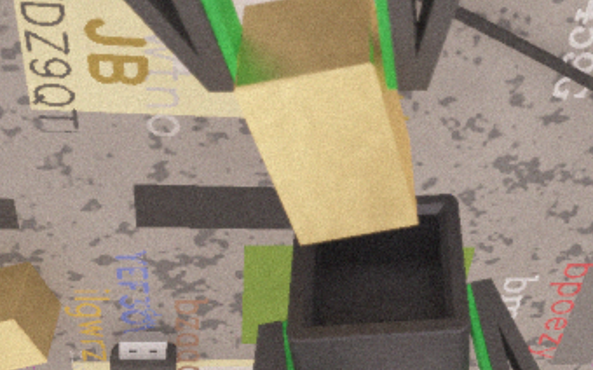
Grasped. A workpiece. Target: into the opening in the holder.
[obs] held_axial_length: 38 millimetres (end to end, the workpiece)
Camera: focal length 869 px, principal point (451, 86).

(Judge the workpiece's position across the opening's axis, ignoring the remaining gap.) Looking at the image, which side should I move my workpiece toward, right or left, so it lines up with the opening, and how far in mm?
Right, 2.6 mm

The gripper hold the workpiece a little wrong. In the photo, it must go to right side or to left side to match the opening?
Right side

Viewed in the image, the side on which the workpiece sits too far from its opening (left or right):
Left

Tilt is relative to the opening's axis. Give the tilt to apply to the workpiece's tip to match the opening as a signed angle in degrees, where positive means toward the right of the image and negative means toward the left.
-8.8°

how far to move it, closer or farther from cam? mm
farther, 1.5 mm

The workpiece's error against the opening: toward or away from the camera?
Toward

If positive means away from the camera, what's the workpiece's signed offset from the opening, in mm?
-1.5 mm

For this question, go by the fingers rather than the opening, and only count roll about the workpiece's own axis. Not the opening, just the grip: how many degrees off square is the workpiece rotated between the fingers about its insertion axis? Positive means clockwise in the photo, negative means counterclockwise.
-6.0°

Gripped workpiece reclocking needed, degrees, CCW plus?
-6.0°
